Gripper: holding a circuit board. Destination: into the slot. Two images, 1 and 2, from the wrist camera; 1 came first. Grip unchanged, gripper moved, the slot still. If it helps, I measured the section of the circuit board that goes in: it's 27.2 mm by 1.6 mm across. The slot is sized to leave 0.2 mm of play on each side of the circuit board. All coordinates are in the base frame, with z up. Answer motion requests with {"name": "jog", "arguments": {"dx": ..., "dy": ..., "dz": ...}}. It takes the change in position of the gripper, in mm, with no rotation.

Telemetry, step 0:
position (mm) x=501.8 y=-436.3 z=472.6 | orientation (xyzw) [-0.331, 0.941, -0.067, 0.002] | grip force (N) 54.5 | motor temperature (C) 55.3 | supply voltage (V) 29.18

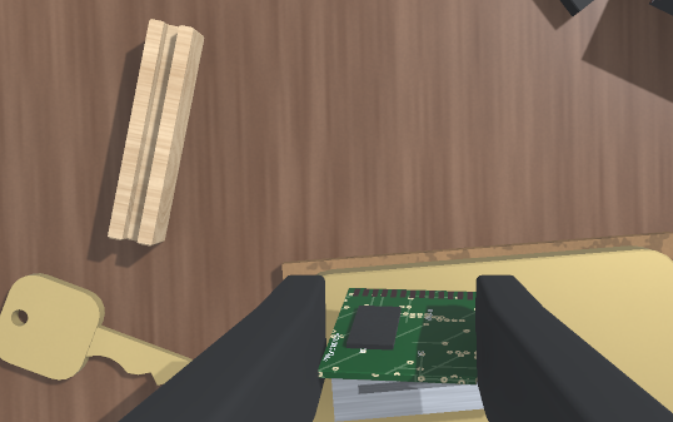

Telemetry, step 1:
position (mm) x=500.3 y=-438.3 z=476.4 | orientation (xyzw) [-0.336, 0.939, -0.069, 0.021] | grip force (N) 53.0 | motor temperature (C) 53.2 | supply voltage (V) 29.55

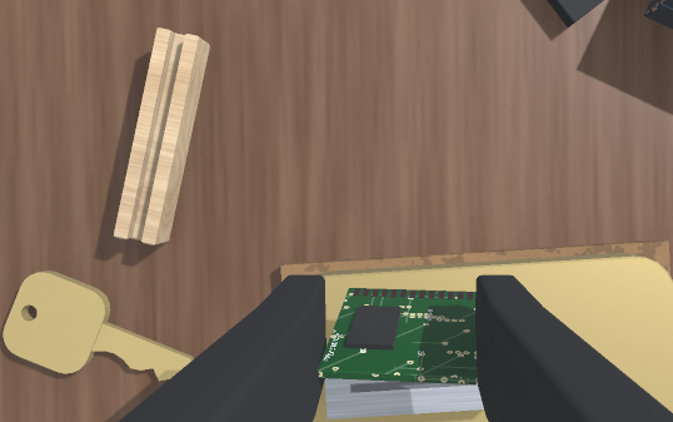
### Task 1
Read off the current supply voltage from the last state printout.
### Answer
29.55 V

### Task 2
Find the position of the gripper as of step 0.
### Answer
x=501.8 y=-436.3 z=472.6

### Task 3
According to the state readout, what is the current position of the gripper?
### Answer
x=500.3 y=-438.3 z=476.4

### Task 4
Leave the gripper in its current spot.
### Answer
{"name": "jog", "arguments": {"dx": 0.0, "dy": 0.0, "dz": 0.0}}
